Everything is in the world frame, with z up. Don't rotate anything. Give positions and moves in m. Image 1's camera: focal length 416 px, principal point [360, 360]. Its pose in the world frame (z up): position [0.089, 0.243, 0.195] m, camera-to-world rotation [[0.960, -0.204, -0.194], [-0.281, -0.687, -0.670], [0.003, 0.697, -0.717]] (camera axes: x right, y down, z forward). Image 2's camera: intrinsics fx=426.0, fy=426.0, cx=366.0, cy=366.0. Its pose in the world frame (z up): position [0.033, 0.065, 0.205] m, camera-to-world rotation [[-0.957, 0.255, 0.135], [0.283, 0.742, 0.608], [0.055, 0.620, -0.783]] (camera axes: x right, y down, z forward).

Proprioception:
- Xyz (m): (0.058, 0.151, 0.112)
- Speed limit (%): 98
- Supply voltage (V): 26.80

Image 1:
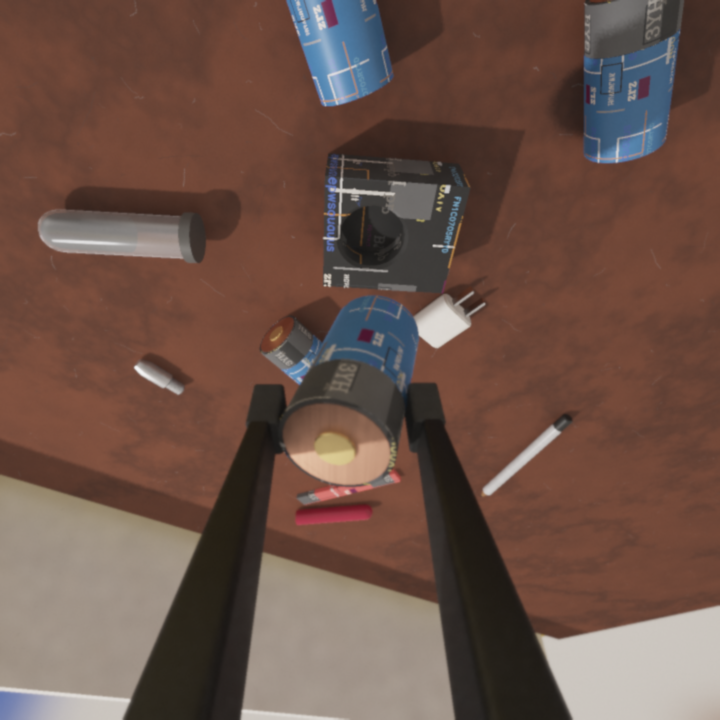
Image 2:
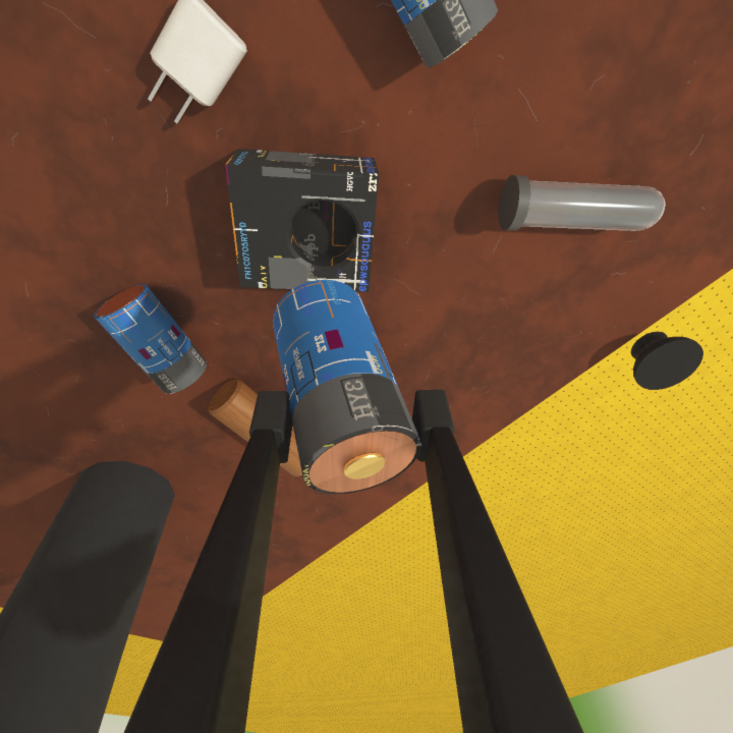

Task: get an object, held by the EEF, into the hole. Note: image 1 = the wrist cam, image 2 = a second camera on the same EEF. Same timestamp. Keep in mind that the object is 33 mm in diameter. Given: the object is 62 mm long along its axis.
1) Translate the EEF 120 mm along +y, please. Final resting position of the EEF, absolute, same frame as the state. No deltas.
(0.058, 0.271, 0.112)
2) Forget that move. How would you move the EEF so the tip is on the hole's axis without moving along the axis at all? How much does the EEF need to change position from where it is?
(0.000, 0.000, 0.000)
